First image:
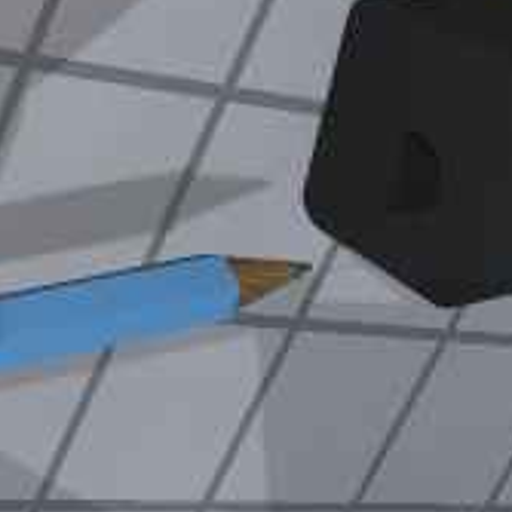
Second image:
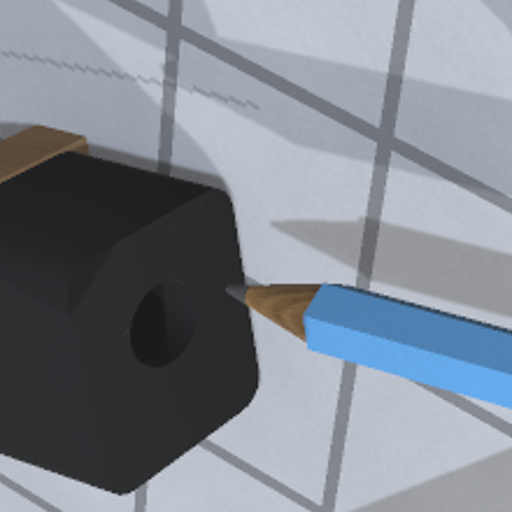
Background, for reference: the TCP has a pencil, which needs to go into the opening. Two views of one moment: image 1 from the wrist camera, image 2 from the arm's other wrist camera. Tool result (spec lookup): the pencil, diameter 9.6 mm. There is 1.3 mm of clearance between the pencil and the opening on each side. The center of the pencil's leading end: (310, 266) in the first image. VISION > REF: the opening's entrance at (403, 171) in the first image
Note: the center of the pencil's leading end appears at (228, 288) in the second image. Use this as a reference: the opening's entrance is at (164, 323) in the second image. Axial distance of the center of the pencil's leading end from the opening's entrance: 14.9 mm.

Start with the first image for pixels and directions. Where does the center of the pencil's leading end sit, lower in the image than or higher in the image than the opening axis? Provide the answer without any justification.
lower
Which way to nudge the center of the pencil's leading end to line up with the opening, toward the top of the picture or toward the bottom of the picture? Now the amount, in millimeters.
9.8 mm up
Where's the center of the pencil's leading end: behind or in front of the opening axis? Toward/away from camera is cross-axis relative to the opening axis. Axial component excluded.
behind
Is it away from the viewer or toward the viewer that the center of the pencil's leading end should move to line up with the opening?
toward
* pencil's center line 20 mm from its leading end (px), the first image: (185, 292)
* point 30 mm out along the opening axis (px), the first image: (220, 206)
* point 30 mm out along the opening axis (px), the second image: (347, 377)
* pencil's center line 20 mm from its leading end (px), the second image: (357, 325)
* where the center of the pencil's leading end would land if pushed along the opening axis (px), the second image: (138, 263)
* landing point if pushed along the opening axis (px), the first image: (397, 248)
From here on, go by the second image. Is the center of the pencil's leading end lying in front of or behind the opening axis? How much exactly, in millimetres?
8.5 mm in front
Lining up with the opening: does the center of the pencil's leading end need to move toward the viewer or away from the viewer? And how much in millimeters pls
8.5 mm away
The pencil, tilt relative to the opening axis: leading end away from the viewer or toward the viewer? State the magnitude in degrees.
0 degrees
